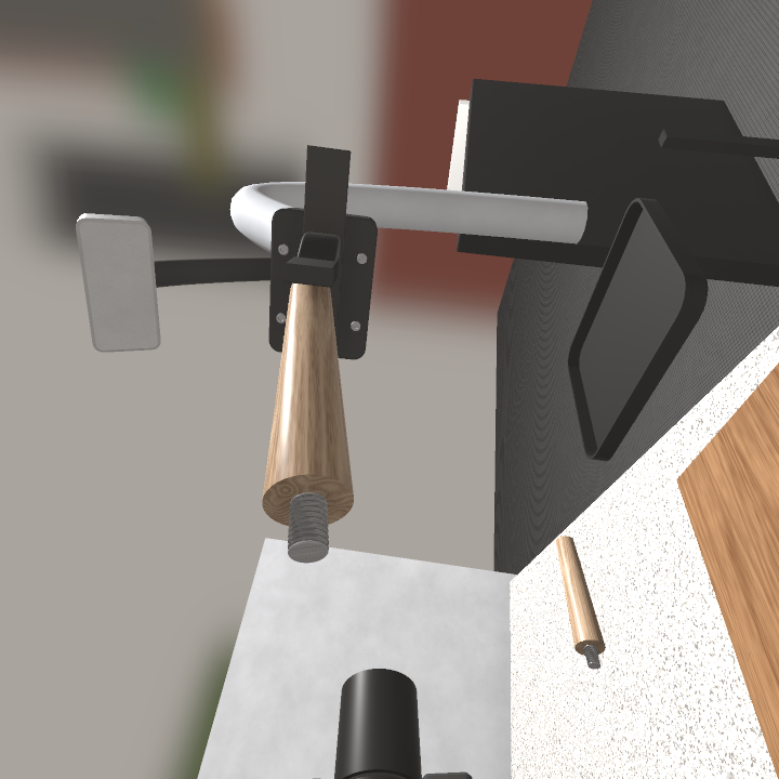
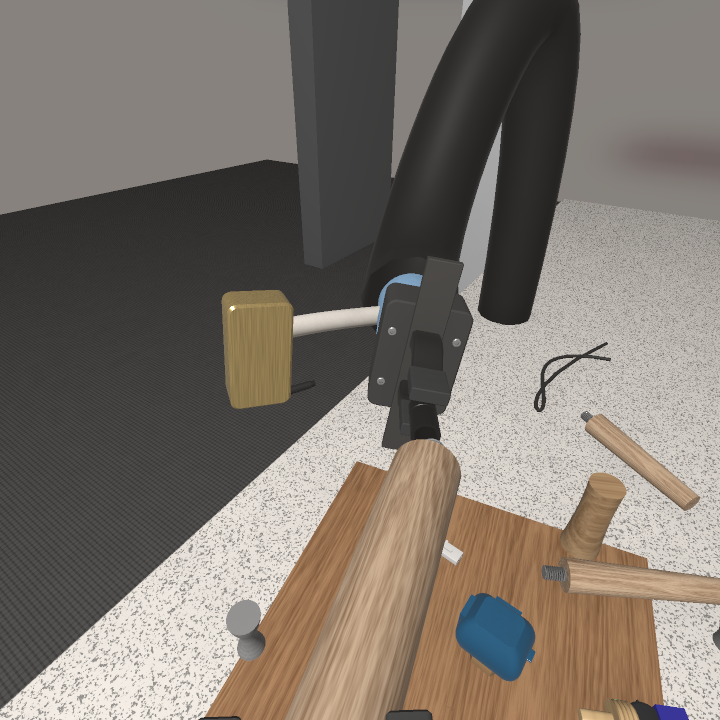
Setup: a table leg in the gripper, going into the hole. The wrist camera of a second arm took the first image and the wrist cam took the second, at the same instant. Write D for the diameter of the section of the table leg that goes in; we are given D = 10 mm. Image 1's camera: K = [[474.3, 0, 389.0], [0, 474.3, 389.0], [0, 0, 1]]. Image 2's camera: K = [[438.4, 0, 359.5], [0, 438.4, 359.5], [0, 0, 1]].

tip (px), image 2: (432, 449)
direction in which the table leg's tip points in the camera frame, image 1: [0.12, 0.66, -0.74]
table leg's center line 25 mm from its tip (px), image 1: (309, 470)
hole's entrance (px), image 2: (425, 436)
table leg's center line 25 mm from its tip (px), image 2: (419, 488)
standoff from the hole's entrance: 31.3 mm
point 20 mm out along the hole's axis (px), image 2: (429, 466)
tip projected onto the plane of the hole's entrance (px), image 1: (282, 683)
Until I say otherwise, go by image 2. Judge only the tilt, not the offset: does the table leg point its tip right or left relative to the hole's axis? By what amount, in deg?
right, 13.4°
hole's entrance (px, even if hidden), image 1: (379, 692)
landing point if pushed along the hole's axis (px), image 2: (426, 403)
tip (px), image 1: (308, 553)
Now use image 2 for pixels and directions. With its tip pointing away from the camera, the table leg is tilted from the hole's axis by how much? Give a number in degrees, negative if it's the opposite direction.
10.9
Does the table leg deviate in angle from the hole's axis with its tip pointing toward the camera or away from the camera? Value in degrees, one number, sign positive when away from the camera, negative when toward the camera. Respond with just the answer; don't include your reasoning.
10.9
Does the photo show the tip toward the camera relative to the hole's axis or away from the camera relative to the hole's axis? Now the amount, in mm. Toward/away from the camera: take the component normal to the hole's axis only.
toward, 17.4 mm
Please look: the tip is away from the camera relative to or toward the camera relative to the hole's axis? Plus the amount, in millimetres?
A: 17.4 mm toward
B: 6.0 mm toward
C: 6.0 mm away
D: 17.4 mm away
A
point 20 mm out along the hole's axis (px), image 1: (380, 600)
